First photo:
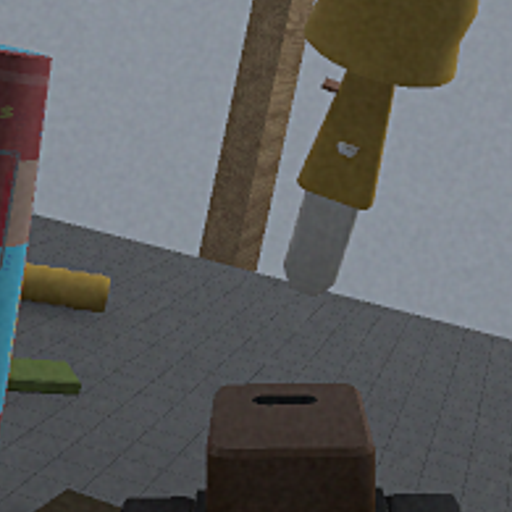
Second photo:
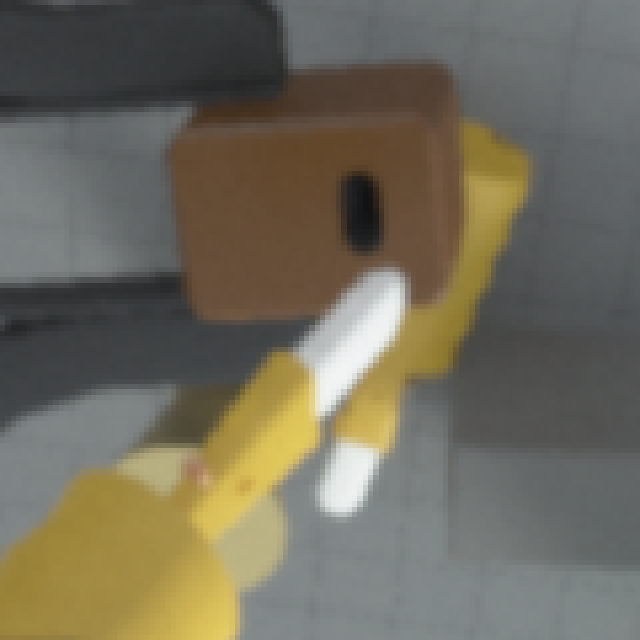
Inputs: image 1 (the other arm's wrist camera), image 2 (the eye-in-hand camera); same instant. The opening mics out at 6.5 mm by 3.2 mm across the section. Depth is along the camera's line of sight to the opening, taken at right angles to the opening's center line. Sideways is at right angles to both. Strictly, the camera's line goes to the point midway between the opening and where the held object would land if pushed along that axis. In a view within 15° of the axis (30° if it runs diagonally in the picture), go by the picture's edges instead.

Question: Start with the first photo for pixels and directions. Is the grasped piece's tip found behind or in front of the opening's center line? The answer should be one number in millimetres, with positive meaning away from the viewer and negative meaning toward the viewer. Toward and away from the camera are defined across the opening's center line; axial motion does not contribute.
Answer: 3

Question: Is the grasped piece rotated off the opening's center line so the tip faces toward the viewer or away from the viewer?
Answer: Away

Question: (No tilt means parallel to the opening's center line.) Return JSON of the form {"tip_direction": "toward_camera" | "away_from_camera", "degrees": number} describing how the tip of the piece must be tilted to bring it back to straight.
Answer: {"tip_direction": "toward_camera", "degrees": 27}

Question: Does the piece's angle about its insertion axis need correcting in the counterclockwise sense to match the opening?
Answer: Yes.

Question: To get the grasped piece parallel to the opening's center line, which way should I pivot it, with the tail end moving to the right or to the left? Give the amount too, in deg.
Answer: Left, 14°

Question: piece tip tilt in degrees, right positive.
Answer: -14

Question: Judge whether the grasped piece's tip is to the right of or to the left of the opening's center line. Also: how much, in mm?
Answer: Right, 2 mm

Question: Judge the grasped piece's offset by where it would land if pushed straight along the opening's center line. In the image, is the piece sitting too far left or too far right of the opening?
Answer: Right
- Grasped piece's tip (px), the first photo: (304, 289)
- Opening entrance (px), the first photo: (284, 399)
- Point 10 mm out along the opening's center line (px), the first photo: (284, 299)
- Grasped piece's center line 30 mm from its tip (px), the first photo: (384, 34)
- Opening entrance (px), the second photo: (361, 213)
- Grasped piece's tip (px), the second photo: (393, 289)
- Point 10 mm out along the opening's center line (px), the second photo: (341, 261)
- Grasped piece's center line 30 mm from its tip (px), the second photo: (133, 581)
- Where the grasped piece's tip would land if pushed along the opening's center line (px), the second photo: (410, 238)
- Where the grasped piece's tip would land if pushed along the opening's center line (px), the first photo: (304, 389)

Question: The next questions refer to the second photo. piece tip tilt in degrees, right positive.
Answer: 18

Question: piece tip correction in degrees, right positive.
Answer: -18

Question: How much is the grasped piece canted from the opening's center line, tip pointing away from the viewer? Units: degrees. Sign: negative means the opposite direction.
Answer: -25

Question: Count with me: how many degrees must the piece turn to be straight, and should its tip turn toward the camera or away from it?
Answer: 25 degrees, away from the camera.
